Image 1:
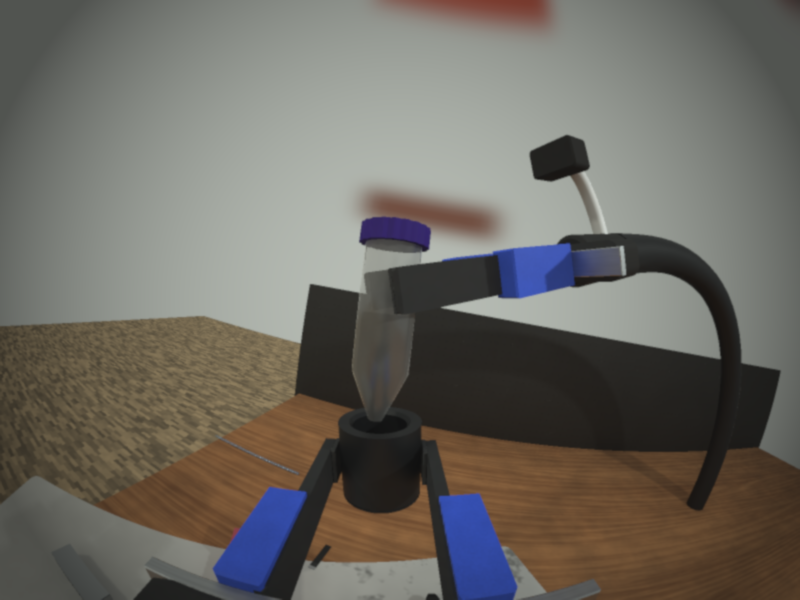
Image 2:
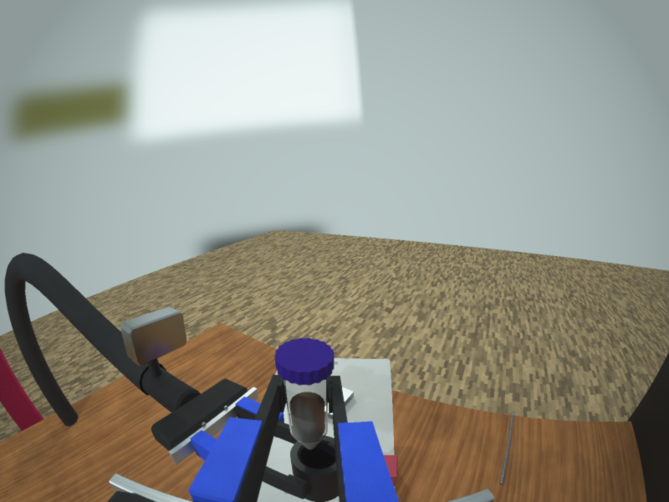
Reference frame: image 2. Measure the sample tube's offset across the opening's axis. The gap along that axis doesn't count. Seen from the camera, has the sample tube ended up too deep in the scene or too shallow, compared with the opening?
Too deep
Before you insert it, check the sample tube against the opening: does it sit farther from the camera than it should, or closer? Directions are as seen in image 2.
Farther
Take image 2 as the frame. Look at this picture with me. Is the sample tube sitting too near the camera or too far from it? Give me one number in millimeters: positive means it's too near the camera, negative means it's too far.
-5 mm
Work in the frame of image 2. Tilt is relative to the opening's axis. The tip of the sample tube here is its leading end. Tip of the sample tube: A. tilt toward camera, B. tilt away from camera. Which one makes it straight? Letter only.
A
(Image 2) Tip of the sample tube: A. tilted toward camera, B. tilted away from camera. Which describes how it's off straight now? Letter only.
B
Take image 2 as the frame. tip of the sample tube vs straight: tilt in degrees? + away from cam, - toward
+7°
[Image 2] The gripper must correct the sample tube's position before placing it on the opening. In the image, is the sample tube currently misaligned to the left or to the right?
To the left
